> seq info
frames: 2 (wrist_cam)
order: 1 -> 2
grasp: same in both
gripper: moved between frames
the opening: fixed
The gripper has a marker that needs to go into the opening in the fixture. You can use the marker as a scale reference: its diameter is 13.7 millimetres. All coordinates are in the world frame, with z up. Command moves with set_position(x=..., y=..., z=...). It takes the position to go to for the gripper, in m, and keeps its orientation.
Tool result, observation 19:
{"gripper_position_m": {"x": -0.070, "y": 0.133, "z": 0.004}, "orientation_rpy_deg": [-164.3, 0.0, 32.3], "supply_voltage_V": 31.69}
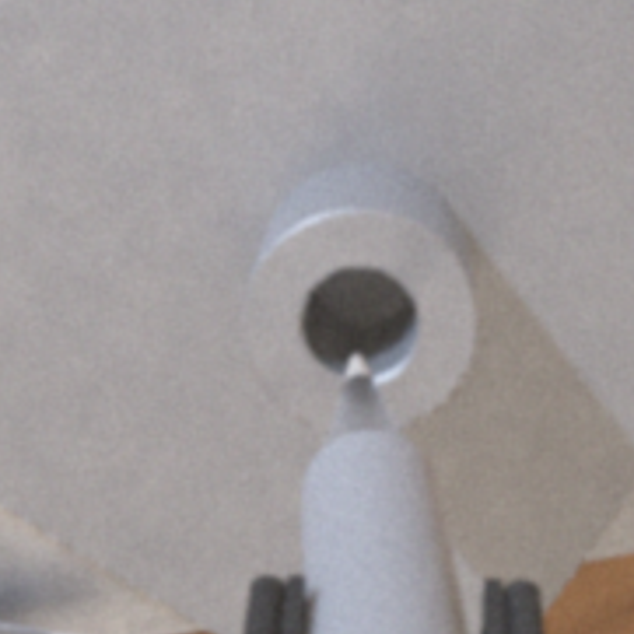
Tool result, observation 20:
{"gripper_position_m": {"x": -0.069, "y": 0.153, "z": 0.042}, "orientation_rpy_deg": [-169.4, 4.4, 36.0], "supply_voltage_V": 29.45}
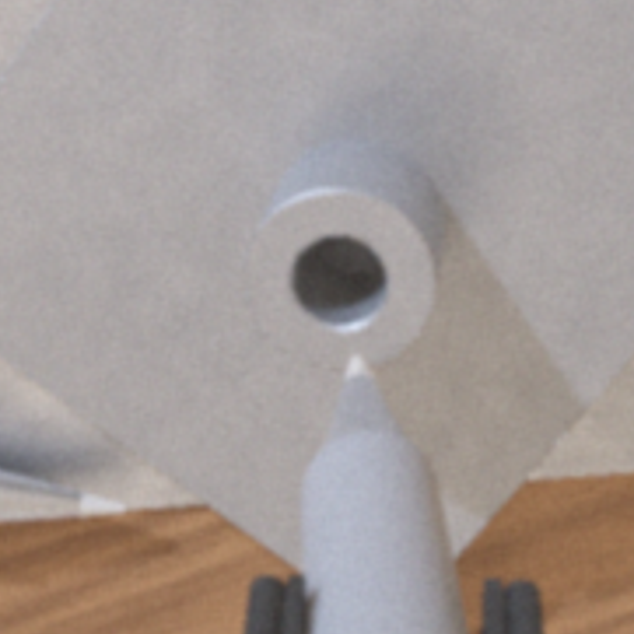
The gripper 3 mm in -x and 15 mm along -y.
set_position(x=-0.072, y=0.138, z=0.042)
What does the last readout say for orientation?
[-169.4, 4.4, 36.0]
